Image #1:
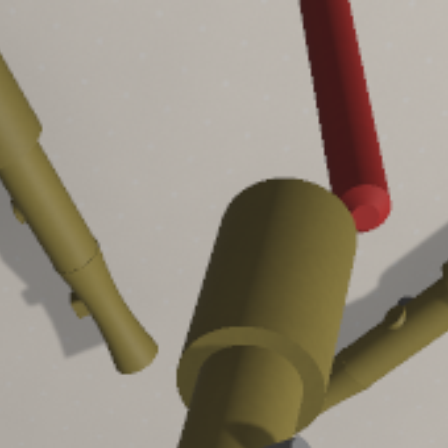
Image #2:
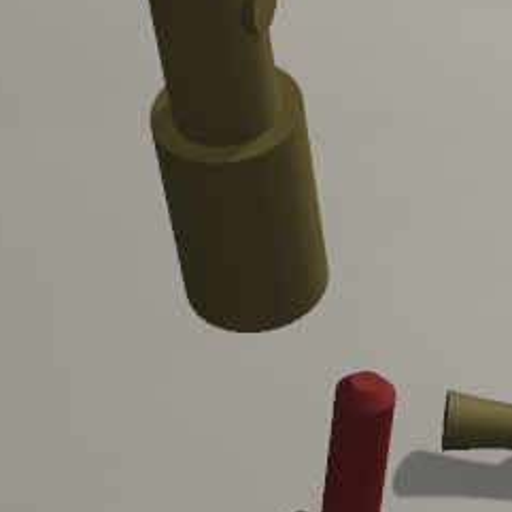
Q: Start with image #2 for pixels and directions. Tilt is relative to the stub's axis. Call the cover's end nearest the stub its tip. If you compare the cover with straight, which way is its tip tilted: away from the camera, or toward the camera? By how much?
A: Away from the camera, 9 degrees

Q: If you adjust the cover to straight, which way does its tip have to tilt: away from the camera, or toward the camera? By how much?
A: Toward the camera, 9 degrees

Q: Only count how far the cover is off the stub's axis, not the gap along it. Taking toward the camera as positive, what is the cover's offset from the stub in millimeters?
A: 1.0 mm

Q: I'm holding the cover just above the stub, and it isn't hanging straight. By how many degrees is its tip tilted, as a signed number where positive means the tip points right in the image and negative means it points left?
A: 10°

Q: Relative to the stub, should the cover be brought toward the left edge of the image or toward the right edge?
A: It should be brought toward the right edge.
